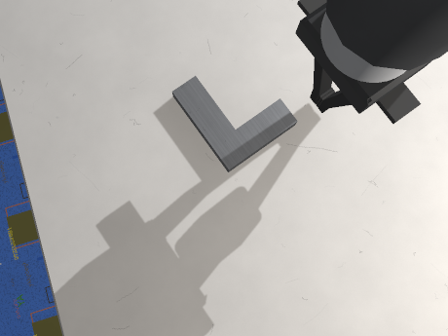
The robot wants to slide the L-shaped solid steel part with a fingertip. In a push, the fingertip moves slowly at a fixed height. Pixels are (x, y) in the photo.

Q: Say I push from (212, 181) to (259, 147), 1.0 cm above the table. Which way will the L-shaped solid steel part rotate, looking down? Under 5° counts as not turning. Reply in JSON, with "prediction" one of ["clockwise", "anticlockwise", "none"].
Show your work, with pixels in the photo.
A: In the photo, it goes mostly right.
The center of mass is at (231, 125).
The push's line passes below the center of mass.
Pushing right, below the center of mass, turns it counterclockwise.
Answer: {"prediction": "anticlockwise"}
